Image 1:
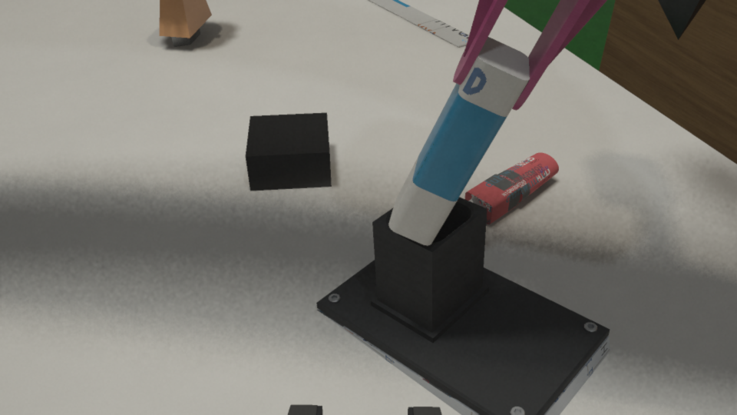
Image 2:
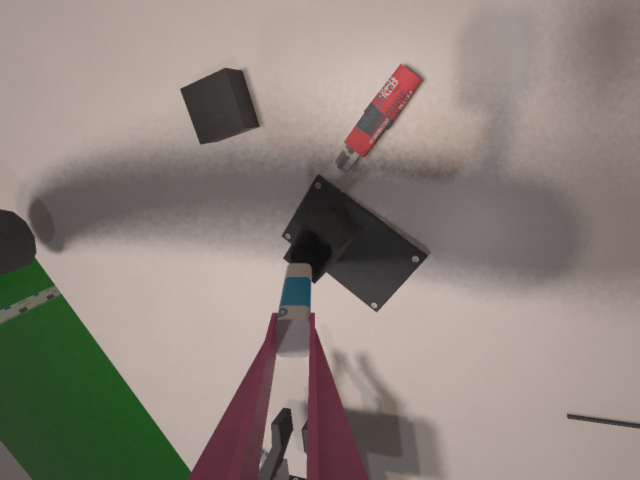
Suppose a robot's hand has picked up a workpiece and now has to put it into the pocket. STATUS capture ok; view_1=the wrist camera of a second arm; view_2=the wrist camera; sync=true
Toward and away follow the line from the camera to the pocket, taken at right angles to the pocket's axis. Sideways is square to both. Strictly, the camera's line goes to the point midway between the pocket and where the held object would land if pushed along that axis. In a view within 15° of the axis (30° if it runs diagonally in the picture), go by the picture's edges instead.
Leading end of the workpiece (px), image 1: [413, 220]
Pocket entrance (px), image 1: [430, 215]
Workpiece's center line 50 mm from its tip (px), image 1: [478, 103]
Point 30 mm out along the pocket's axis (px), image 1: [429, 145]
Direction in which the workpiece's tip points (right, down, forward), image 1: [-0.36, 0.73, 0.58]
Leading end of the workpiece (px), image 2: [299, 278]
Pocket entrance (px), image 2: [309, 253]
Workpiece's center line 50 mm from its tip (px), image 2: [295, 319]
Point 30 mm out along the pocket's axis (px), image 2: [288, 271]
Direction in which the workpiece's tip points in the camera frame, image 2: [0.00, -0.31, 0.95]
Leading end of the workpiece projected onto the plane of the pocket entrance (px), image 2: [304, 273]
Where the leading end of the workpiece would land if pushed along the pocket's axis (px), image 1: [413, 239]

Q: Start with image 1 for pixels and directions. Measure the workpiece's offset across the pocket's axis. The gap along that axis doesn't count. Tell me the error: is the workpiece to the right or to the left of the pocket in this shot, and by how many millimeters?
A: To the left, 6.1 millimeters

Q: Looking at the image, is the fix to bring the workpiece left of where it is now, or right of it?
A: The fix is to bring it right.

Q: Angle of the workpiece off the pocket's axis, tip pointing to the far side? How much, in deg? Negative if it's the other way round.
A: 2

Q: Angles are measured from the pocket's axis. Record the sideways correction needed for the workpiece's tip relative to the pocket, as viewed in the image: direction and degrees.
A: Right, 24°

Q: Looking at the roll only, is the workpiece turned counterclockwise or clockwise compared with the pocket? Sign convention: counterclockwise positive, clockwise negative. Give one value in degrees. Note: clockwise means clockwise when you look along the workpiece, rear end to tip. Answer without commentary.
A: 32

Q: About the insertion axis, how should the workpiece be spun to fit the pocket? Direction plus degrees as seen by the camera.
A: CW 32°

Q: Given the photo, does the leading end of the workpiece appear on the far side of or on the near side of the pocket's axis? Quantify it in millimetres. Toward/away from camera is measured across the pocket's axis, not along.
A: Near side, 14.5 mm

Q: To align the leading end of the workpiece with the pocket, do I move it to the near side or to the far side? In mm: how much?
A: Far side, 14.5 mm

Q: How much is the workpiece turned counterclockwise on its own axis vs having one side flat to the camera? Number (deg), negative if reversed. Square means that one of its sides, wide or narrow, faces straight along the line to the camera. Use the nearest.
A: 9
